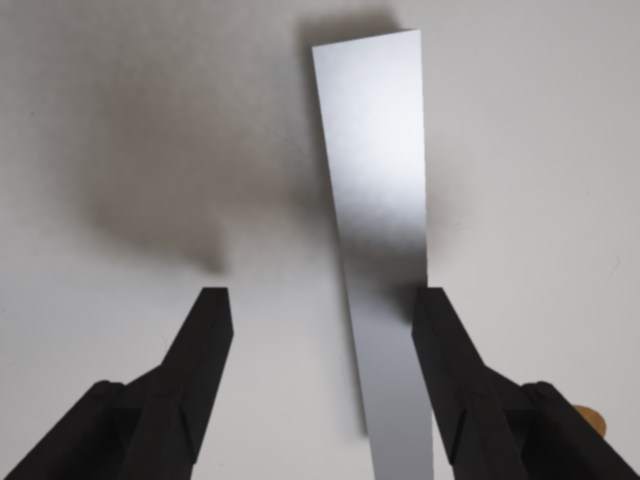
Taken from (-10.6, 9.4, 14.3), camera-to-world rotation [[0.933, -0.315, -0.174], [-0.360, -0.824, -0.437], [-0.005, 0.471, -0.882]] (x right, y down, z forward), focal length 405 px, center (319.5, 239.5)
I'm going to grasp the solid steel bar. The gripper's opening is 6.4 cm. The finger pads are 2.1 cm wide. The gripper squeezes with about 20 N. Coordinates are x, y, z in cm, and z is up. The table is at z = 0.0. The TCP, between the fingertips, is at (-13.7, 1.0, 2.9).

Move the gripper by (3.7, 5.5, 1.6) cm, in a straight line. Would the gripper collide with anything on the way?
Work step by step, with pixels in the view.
Path of the gripper's tip: (322, 312) to (385, 137)
Height above the table: 2.9 cm to 4.6 cm
Nothing is in the way.
Answer: No.

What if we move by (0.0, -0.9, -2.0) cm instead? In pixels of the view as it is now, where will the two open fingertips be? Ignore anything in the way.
(251, 297) and (409, 298)

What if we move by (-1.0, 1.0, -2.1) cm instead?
(208, 266) and (372, 266)

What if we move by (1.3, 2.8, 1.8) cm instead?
(213, 263) and (445, 264)

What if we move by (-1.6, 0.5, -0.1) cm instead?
(185, 312) and (365, 312)

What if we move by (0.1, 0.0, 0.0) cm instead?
(234, 311) and (417, 311)

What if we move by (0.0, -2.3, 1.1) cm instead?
(254, 379) and (436, 379)
